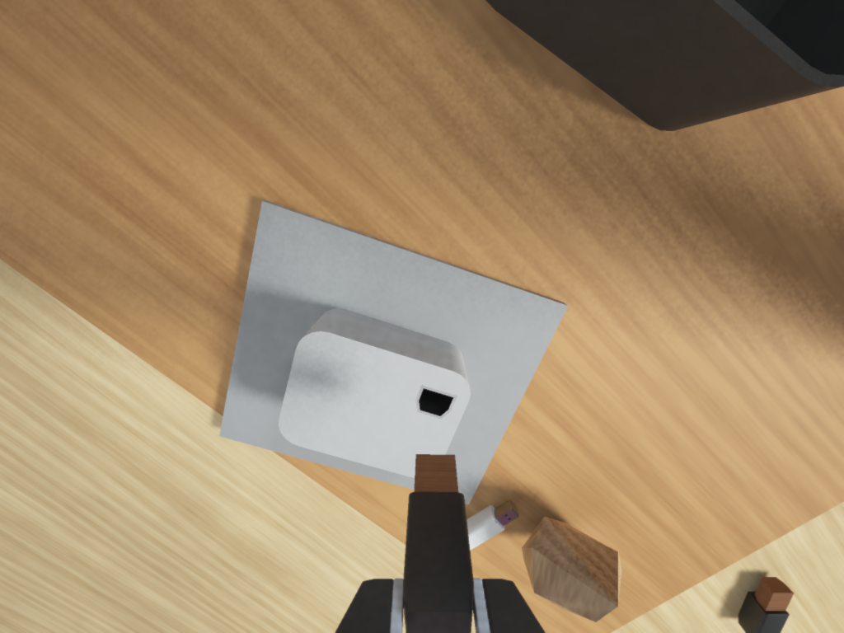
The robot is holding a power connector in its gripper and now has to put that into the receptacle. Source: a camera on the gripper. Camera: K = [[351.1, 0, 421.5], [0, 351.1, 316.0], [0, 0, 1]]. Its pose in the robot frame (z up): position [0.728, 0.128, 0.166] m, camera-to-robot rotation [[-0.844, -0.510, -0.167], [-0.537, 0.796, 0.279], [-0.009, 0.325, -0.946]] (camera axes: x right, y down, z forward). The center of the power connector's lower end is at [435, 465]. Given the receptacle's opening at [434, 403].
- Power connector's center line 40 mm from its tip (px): [438, 599]
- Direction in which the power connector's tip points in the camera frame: [0.02, -0.36, 0.93]
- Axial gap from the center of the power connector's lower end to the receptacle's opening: 34.8 mm
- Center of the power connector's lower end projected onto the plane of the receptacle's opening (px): [433, 406]
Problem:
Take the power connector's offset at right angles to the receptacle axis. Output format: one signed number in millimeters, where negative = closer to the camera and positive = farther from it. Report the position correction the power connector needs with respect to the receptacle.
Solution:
-1.5
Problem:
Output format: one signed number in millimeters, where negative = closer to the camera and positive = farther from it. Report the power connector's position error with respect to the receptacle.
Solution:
1.5
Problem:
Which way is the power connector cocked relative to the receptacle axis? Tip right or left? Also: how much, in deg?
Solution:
Right, 1°
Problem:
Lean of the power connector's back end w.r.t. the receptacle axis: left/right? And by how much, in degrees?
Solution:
Left, 1°
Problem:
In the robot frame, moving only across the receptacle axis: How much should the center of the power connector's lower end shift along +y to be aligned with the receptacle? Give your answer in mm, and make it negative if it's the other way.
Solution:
-1.6
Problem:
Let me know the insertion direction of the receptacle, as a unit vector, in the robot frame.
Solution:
[0.00, 0.00, -1.00]
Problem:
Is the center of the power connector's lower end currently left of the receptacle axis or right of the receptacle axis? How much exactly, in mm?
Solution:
Left, 0.6 mm
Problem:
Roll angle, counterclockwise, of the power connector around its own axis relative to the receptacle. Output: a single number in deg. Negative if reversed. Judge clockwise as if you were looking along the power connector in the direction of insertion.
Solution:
19
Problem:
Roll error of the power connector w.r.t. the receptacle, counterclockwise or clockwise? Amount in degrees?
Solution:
Counterclockwise, 19°
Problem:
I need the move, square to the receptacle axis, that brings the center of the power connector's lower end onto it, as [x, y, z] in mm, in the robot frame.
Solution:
[0.4, -1.6, 0.0]
